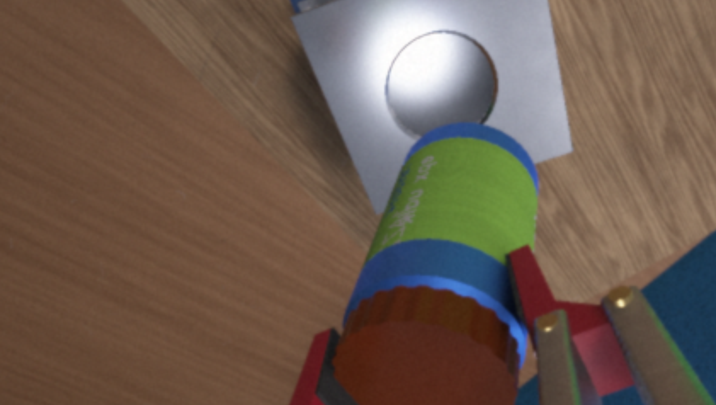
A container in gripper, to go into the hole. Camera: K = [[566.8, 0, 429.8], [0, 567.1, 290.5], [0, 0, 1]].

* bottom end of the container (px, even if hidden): [469, 182]
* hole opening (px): [441, 91]
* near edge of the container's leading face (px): [451, 126]
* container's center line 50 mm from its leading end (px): [448, 273]
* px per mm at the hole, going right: 2.0
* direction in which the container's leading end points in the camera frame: [0.18, -0.69, 0.70]
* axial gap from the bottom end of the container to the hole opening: 94 mm
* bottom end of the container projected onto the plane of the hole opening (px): [443, 97]
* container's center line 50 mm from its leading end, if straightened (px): [492, 258]

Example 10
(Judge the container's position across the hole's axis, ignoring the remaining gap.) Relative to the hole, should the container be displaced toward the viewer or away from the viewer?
Toward the viewer

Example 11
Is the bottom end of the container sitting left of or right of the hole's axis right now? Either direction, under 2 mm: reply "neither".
neither

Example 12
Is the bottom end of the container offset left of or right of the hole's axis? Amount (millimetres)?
0 mm

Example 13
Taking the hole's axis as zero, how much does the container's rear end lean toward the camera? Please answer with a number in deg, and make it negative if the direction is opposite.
-2
